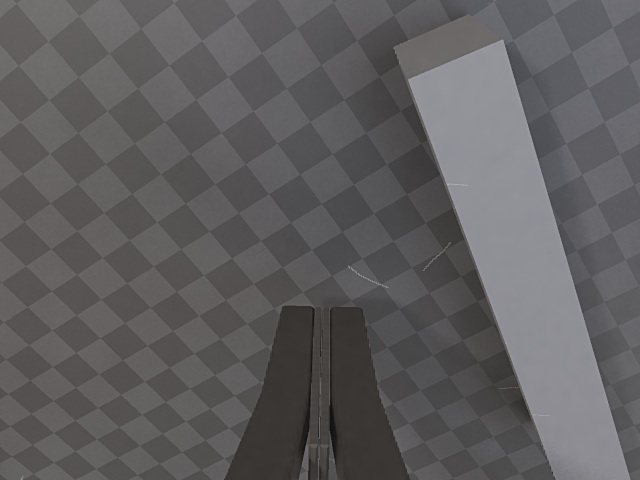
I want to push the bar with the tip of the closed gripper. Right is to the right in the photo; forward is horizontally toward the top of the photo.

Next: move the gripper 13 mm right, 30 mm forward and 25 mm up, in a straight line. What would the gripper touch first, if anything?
Nothing
